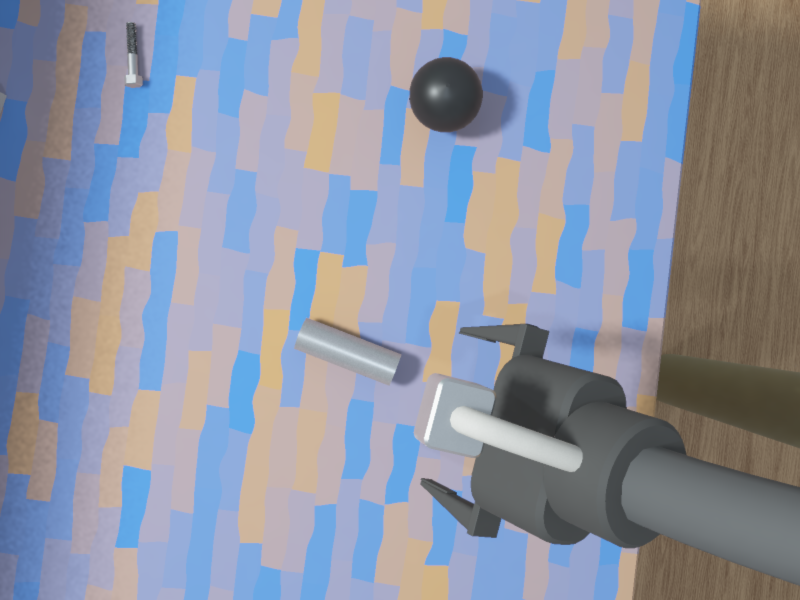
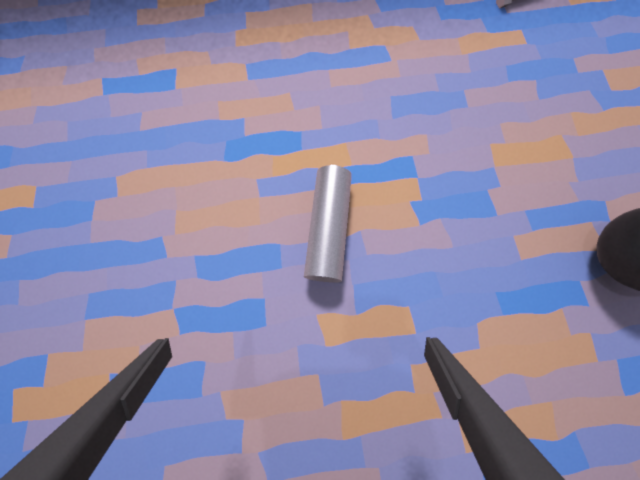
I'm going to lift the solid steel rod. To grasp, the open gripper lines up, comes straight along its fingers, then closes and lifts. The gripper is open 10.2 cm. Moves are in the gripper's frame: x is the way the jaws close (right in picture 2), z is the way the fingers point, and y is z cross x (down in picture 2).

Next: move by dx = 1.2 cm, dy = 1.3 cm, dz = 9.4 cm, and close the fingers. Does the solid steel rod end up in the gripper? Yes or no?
Yes

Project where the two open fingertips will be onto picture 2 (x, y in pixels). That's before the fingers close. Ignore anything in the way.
(252, 273) and (398, 272)

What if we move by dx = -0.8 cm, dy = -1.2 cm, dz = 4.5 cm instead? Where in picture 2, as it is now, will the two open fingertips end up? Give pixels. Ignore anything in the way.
(191, 271) and (385, 270)

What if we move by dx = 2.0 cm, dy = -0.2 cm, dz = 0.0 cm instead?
(221, 343) and (476, 342)

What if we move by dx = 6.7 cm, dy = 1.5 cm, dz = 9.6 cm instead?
(330, 273) and (474, 272)

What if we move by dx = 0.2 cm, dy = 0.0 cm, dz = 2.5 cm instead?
(198, 312) and (413, 311)

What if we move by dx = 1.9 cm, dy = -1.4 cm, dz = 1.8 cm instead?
(227, 294) and (459, 293)
